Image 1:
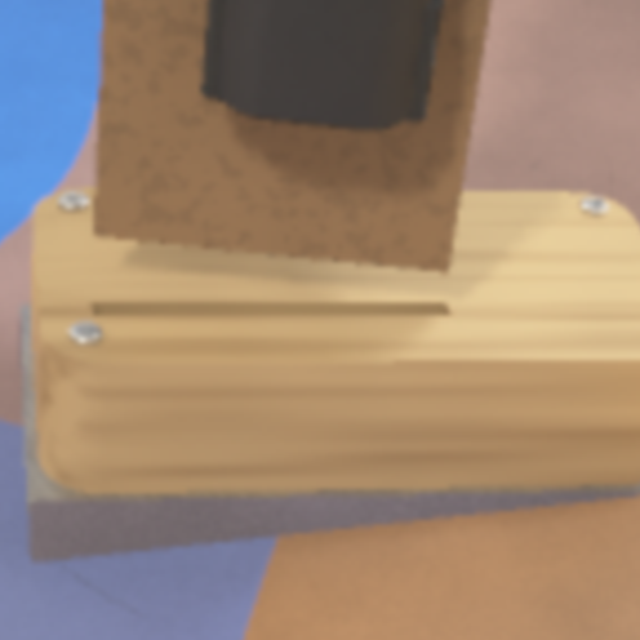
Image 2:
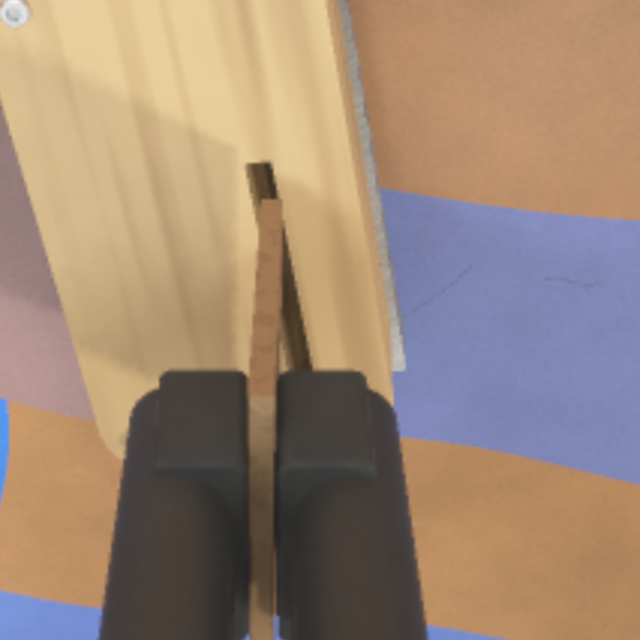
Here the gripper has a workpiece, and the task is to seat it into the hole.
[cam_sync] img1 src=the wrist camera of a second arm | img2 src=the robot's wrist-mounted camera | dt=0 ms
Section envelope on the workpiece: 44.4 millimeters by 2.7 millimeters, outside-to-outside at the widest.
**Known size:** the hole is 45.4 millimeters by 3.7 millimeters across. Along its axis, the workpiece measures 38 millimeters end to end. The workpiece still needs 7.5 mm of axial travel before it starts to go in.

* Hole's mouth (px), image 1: (273,308)
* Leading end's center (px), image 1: (272,249)
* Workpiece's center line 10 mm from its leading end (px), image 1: (279,179)
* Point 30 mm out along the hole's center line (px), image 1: (291,90)
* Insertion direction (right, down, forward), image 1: [-0.09, 0.83, 0.55]
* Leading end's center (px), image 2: (271,338)
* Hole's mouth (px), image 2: (285,299)
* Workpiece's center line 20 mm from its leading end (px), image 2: (266,442)
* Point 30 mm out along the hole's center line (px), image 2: (272,455)
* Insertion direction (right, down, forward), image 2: [0.08, -0.43, 0.90]
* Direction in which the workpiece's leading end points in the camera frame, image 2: [0.05, -0.42, 0.91]
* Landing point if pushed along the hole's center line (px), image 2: (274,303)
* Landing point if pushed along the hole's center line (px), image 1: (267,301)

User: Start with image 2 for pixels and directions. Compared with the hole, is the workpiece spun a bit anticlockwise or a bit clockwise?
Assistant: clockwise

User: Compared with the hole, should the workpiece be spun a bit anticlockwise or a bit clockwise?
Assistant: anticlockwise

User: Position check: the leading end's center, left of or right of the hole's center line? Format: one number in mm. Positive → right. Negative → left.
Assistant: -1.5

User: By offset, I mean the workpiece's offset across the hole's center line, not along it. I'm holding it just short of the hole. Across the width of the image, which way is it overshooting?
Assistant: To the left.
